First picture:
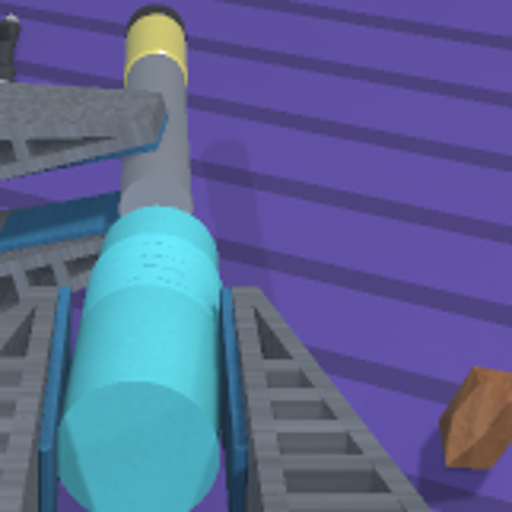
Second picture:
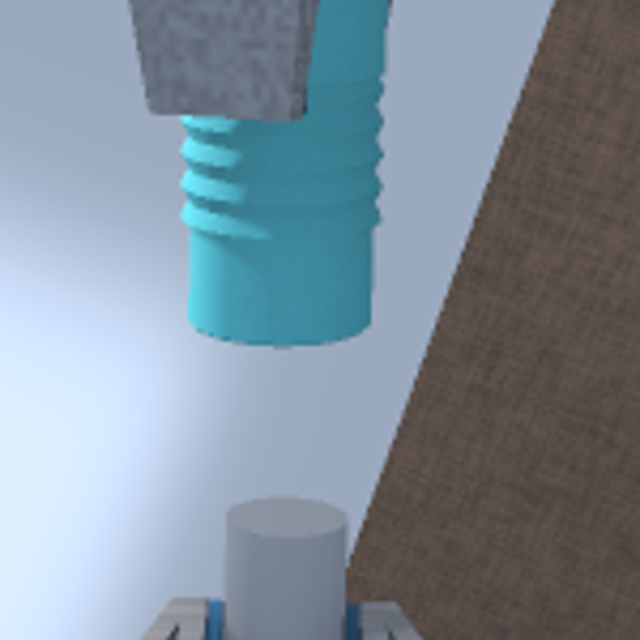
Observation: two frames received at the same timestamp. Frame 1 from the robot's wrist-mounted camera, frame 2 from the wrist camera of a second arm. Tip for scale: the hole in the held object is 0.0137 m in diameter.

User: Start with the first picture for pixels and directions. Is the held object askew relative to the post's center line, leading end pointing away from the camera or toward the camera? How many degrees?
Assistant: 0°

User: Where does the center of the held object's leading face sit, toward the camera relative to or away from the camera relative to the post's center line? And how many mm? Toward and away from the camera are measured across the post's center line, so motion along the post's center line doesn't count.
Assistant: 1.5 mm toward

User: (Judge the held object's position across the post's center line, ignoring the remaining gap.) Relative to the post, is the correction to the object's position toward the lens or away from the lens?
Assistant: Away from the lens

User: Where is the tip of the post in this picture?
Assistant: [155, 209]

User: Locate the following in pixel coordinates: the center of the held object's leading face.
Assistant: [159, 258]

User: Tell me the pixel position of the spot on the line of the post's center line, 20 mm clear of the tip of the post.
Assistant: [156, 266]

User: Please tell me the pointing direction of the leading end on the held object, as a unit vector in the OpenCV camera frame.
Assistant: [0.03, -0.25, 0.97]

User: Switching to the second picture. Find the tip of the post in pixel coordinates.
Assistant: [286, 516]

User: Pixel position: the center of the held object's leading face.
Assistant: [280, 321]

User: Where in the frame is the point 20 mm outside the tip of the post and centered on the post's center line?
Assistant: [292, 326]

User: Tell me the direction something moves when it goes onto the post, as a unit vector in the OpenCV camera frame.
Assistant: [-0.03, 0.99, 0.11]

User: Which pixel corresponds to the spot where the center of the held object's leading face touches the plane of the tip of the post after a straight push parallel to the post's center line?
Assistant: [274, 513]

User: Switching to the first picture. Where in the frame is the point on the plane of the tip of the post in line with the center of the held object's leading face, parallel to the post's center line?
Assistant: [158, 201]

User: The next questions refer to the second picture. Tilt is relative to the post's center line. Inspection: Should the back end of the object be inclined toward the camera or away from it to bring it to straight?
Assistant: The back end should be inclined 3° away from the camera.

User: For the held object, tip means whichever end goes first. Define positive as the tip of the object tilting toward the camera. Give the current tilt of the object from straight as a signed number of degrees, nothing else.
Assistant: -3
